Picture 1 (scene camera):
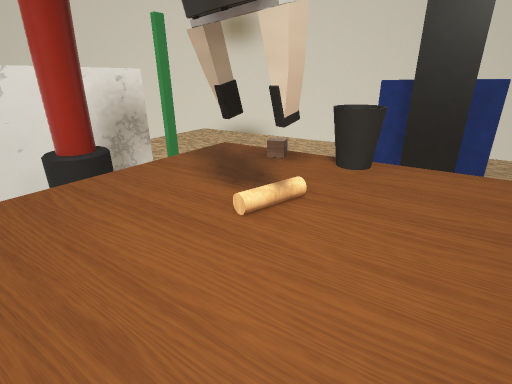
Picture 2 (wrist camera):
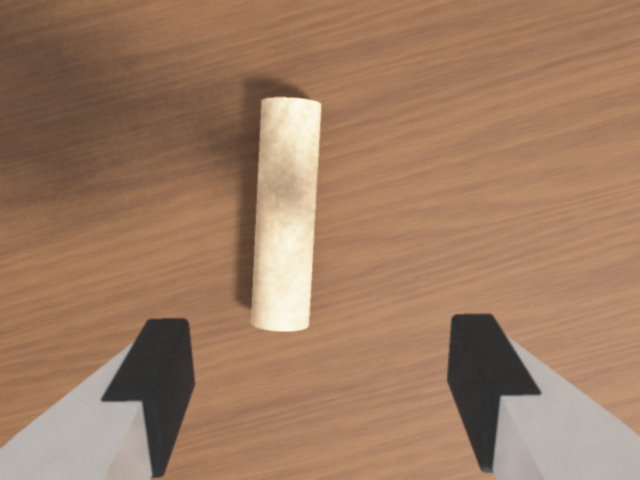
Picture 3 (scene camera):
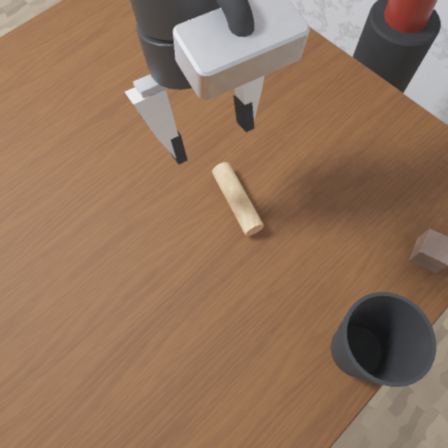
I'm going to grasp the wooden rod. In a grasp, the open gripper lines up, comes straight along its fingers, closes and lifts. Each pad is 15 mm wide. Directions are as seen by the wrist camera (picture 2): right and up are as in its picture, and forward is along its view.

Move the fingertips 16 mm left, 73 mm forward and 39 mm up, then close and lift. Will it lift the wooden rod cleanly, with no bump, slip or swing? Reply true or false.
true

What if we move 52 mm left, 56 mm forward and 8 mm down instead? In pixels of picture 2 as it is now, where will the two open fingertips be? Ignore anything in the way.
(69, 344) and (248, 341)

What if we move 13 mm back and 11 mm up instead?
(178, 310) and (463, 306)

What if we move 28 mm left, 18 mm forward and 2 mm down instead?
(98, 348) and (322, 344)

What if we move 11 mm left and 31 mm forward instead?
(178, 332) and (385, 329)
